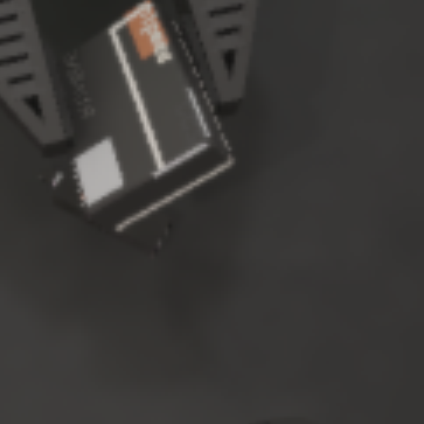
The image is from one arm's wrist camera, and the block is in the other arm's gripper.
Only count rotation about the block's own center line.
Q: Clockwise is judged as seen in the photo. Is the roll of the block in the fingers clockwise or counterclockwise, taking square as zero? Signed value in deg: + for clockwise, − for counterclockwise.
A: -30
